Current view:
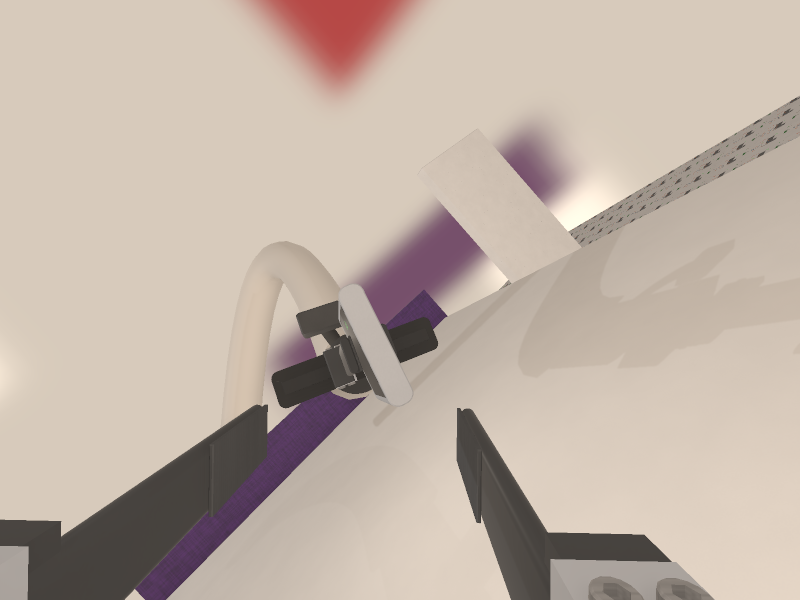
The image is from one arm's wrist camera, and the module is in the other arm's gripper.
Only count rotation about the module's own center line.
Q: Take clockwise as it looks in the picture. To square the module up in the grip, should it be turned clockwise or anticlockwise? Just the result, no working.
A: Clockwise
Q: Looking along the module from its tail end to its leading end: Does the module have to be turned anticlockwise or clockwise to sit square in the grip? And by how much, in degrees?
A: 5° anticlockwise
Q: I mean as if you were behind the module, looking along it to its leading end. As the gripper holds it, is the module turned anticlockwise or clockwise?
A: Clockwise
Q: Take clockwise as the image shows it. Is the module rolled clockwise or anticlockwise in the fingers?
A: Anticlockwise
